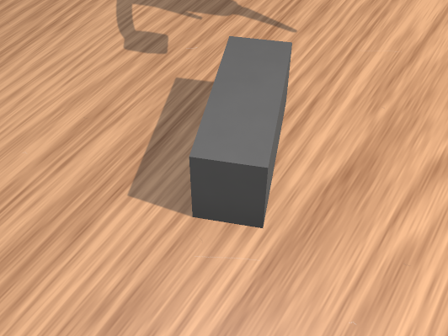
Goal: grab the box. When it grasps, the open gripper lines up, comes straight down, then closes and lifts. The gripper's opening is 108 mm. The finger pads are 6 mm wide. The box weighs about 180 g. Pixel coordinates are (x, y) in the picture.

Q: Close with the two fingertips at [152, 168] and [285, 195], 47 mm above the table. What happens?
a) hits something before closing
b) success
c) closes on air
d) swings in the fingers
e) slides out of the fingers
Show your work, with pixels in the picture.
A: Way in: clear.
The fingers overlap it by 25 mm from their tips.
Width at the pads: 59 mm
Once gripped, the pads press on it head-on.
Weight: about 180 g
Center of mass: [245, 125], 82 mm horizontally from the middle of where it's gripped
The pads can hold that.
Answer: b
